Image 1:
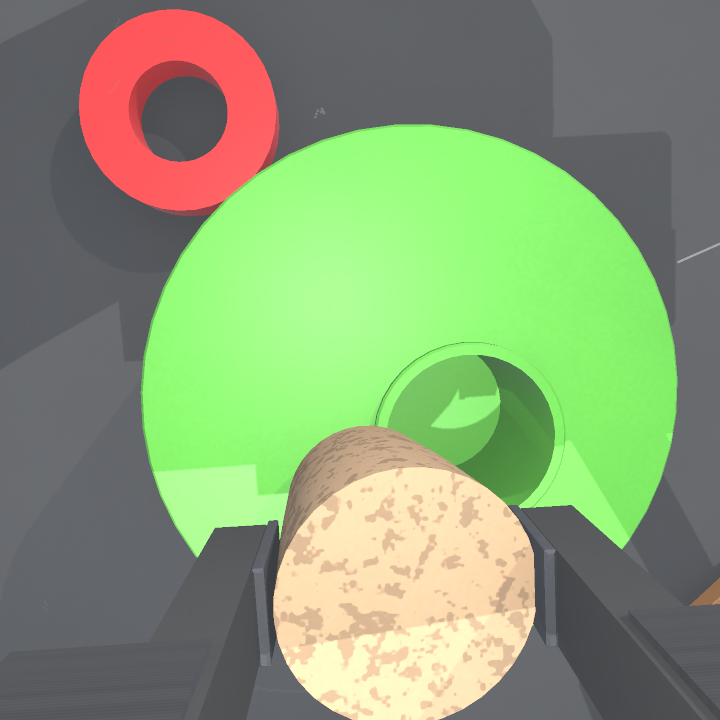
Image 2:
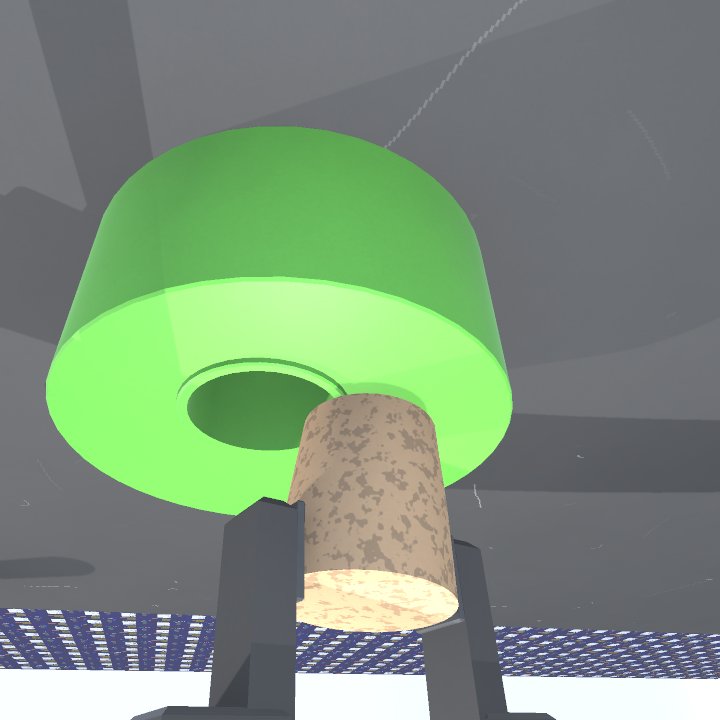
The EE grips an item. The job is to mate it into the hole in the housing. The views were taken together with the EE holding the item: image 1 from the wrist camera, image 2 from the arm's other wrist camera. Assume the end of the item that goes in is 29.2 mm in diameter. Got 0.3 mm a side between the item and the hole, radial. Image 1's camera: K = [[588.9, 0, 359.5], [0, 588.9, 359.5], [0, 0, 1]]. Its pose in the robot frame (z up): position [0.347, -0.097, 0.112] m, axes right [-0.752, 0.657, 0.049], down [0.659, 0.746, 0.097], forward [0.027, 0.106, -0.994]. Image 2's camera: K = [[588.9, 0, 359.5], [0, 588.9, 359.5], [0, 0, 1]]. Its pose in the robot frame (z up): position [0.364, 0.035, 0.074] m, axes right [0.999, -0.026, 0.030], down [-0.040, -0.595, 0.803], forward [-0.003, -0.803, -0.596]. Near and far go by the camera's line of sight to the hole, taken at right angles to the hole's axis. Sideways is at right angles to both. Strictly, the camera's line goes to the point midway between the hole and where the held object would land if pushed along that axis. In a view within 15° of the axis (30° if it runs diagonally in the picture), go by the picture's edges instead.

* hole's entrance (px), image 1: (471, 439)
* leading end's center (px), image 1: (365, 501)
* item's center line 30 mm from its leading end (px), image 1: (403, 585)
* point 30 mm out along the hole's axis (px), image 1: (528, 495)
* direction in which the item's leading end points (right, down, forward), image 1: [-0.14, -0.10, 0.99]
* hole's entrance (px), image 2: (264, 414)
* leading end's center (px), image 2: (369, 432)
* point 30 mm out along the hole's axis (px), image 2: (252, 569)
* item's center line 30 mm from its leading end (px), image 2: (364, 583)
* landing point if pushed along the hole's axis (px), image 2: (369, 422)
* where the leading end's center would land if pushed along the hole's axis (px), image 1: (364, 497)

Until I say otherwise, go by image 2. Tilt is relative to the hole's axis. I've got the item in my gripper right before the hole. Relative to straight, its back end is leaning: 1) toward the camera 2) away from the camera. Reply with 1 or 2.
1

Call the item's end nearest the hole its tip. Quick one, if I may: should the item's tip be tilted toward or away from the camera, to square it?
Toward

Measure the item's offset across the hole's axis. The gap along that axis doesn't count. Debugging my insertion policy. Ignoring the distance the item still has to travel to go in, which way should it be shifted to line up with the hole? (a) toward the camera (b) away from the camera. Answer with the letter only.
a

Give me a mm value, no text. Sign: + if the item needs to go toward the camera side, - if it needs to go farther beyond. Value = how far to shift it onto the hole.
3

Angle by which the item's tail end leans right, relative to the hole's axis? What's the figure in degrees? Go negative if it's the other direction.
-4.3

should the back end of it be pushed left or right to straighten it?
right

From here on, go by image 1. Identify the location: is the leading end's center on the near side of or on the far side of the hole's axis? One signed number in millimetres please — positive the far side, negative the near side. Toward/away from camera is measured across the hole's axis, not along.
0

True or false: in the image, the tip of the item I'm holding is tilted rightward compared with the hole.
False

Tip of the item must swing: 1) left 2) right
2
